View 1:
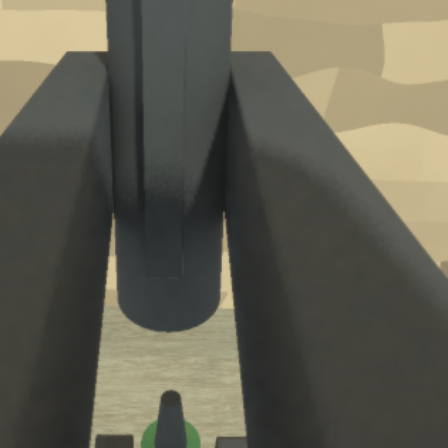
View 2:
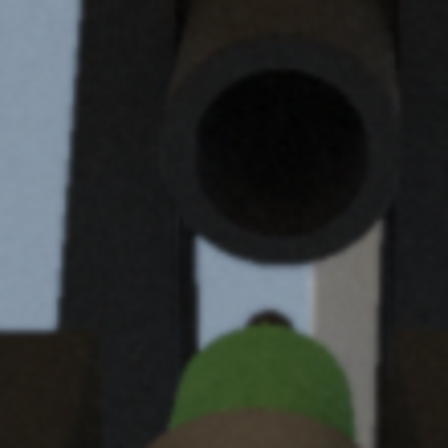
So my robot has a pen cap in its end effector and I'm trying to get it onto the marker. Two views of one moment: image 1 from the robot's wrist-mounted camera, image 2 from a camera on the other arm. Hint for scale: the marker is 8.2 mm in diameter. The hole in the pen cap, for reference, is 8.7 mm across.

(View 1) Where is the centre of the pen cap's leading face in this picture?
[168, 296]

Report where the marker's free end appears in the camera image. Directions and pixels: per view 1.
[170, 398]

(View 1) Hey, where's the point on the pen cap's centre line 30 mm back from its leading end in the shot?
[169, 63]

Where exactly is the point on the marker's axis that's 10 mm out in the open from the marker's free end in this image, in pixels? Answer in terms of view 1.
[171, 335]

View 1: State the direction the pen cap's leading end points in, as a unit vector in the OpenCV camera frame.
[-0.01, 0.90, 0.44]

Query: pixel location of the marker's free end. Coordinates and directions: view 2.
[269, 334]

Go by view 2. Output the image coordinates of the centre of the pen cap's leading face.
[280, 154]

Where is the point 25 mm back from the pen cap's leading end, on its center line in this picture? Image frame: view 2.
[289, 25]

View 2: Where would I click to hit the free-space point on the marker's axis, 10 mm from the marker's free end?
[274, 256]

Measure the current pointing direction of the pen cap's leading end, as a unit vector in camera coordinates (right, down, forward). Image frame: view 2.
[-0.04, 0.42, -0.91]

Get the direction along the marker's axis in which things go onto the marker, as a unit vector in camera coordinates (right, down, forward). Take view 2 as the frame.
[-0.04, 0.42, -0.91]

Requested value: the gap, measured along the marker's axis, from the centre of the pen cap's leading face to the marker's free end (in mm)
11.4 mm

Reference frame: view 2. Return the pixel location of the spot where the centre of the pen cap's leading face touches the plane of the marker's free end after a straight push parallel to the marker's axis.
[275, 234]

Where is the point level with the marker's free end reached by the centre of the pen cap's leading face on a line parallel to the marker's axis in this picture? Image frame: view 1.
[168, 366]

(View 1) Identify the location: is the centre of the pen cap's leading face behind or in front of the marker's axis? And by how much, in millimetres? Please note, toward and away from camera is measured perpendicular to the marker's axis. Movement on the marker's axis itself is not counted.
Behind, 4.8 mm

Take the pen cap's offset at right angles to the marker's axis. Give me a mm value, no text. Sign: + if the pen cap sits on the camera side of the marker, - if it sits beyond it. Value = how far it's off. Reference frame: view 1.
-4.8

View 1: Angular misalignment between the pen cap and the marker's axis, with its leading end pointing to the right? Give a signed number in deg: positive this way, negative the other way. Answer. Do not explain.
0

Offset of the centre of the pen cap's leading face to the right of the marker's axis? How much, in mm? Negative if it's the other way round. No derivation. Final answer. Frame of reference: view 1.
-0.3
